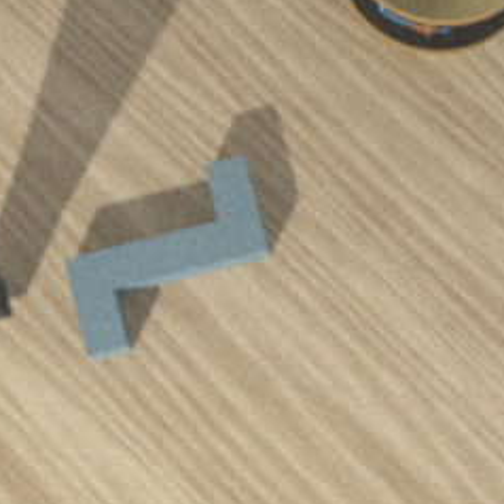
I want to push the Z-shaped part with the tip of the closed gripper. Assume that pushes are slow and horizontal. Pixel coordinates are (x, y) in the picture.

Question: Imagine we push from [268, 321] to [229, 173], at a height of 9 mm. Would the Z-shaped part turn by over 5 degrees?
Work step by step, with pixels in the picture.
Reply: In the picture, it goes mostly up.
The center of mass is at [168, 258].
The push's line passes right of the center of mass.
Pushing up, right of the center of mass, turns it counterclockwise.
Answer: Yes.
